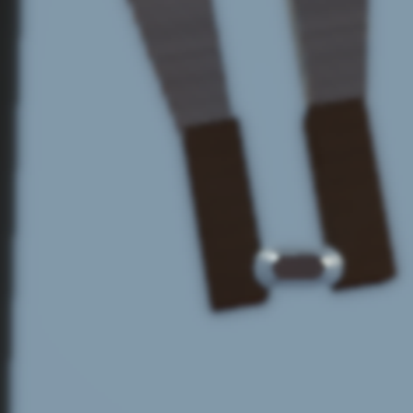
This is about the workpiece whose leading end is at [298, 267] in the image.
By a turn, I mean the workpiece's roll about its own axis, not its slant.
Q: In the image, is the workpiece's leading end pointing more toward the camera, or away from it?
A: toward
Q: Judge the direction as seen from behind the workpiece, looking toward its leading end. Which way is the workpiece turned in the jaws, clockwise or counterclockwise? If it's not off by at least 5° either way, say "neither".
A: counterclockwise
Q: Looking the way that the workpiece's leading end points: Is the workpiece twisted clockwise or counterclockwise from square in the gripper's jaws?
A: counterclockwise
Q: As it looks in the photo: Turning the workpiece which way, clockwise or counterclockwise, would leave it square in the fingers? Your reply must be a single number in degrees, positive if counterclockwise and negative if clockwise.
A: 8
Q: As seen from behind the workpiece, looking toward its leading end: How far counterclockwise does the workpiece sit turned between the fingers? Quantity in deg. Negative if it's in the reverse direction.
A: 8
